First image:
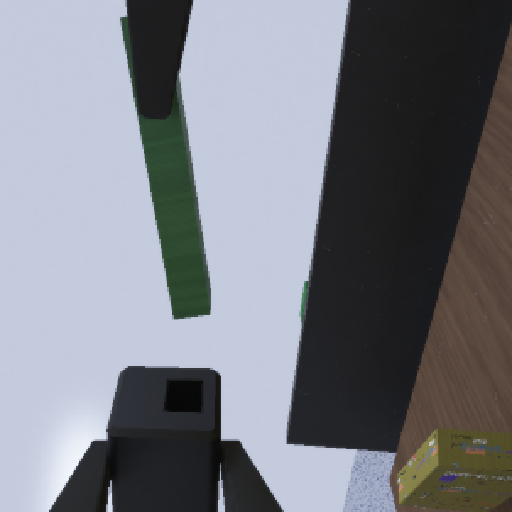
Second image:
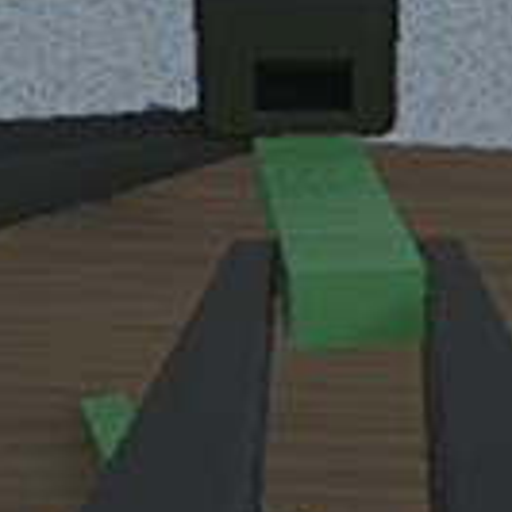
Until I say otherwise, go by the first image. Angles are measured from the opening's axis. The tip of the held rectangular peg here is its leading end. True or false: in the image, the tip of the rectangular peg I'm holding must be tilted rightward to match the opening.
False
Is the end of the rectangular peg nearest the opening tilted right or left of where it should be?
right
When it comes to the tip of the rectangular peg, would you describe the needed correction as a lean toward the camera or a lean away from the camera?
Away
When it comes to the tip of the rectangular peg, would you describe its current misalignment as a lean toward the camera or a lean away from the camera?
Toward
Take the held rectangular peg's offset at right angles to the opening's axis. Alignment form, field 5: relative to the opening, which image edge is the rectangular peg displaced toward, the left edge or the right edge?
Right edge
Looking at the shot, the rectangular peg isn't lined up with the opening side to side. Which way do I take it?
Left
